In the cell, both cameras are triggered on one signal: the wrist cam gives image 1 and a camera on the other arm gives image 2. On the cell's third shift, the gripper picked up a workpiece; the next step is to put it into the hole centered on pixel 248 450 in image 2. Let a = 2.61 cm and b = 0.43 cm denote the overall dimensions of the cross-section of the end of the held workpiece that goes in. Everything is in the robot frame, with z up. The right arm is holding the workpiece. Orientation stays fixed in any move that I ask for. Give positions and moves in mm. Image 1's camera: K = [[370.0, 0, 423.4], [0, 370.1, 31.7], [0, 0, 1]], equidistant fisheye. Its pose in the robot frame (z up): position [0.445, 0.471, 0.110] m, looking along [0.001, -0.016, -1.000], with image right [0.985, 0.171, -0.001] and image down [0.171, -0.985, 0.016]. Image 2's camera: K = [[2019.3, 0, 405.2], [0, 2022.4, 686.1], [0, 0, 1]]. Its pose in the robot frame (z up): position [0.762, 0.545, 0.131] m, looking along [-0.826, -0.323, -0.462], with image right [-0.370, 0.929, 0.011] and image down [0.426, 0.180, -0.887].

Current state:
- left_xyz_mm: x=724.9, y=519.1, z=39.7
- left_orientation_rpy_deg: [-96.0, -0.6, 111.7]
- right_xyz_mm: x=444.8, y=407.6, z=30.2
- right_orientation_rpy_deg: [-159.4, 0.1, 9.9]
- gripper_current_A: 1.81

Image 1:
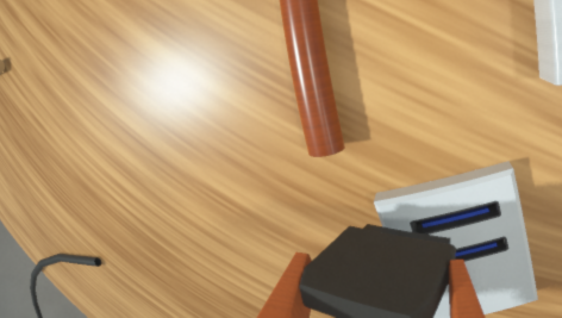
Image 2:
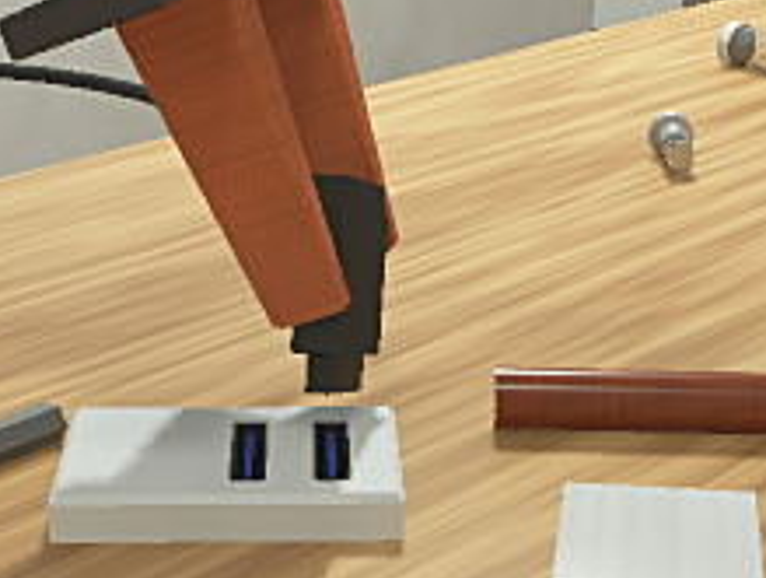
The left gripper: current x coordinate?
724.9
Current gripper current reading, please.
1.81 A
